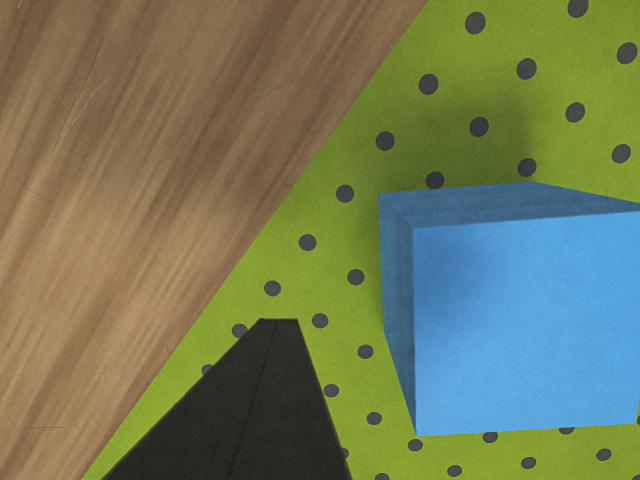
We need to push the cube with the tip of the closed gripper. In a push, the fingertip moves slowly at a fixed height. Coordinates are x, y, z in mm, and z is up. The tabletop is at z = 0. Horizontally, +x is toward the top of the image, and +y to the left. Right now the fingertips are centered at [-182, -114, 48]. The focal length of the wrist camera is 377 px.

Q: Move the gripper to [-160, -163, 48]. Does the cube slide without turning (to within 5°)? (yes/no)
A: no

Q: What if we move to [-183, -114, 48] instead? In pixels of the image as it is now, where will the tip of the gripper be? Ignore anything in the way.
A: [279, 342]

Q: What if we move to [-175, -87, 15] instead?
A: [206, 268]

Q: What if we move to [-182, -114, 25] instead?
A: [288, 300]
